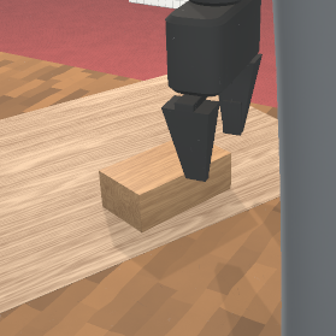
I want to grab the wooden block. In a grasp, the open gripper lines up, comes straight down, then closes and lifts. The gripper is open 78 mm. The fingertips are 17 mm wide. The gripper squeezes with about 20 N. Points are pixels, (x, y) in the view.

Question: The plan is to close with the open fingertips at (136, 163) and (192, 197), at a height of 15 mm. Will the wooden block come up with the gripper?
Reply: Yes.
